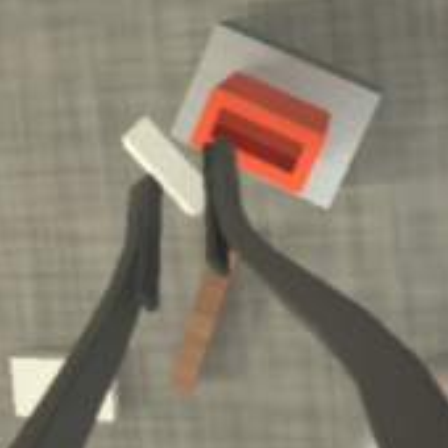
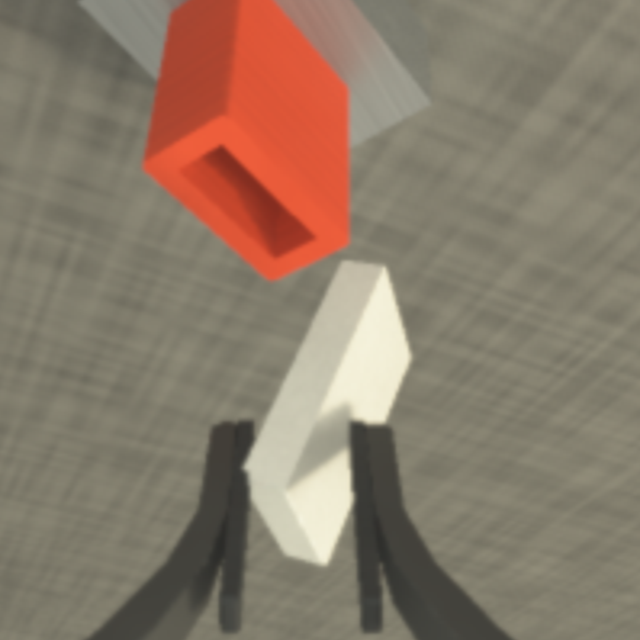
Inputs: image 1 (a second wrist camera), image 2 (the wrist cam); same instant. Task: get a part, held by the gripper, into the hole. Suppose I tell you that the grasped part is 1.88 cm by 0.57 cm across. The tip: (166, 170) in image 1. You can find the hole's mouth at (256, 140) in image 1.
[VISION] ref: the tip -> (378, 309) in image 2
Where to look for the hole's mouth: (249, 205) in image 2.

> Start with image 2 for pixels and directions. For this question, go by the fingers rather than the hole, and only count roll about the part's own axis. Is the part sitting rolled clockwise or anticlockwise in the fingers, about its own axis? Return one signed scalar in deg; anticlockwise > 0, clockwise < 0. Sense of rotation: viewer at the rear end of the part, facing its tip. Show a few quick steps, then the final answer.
Across its tip, its midline runs from (358, 306) to (399, 312)
Square in the fingers, that would run from (358, 302) to (399, 316)
So it's rolled about 16° anticlockwise
Answer: 16
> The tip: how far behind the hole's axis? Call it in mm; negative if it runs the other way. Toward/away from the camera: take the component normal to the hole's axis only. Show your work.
Image 2: tip at (378, 309), hole at (249, 205)
Image 1: tip at (166, 170), hole at (256, 140)
Let g be the gap along the axis, d the offset away from image 2's camera, and s the offset to the right in image 2
s ≈ 17.5 mm
In image 2 it looks 11.7 mm out along the axis: 0.7 g + 0.71 d - 0.07 s = 11.7
In image 1 it looks -12.4 mm across the axis (right is positive): -0.88 d - 0.47 s = -12.4
Solving: g = 13.7 mm, d = 4.7 mm
Answer: 4.7
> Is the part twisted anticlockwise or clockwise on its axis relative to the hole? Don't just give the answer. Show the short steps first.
Across its tip, its midline runs from (358, 306) to (399, 312)
Matched to the hole, that would run from (361, 311) to (396, 307)
So it's rolled about 22° clockwise
Answer: Clockwise
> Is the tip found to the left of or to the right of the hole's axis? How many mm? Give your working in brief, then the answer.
Tip at (378, 309), hole at (249, 205)
Gap along the axis ≈ 13.6 mm
Pushed straight in, it lands at (377, 233)
Its miss has a component of 128.1 px to the right
Scale that way ≈ 7.33 px/mm
Offset = 128.1 / 7.33 = 17.5 mm
Answer: Right, 17.5 mm
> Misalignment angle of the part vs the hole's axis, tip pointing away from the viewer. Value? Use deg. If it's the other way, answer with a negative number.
-6
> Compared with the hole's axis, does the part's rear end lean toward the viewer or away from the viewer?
Away
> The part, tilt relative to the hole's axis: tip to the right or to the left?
Right
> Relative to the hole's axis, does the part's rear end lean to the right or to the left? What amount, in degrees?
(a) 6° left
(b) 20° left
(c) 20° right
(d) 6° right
b
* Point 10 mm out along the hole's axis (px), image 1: (250, 149)
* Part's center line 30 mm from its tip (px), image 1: (170, 165)
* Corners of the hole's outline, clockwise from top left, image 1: (220, 106), (305, 144), (291, 175), (207, 136)
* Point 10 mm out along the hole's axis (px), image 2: (245, 260)
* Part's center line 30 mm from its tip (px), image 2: (291, 508)
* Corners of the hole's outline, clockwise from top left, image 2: (176, 170), (221, 144), (317, 238), (274, 259)
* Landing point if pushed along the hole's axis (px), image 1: (179, 157)
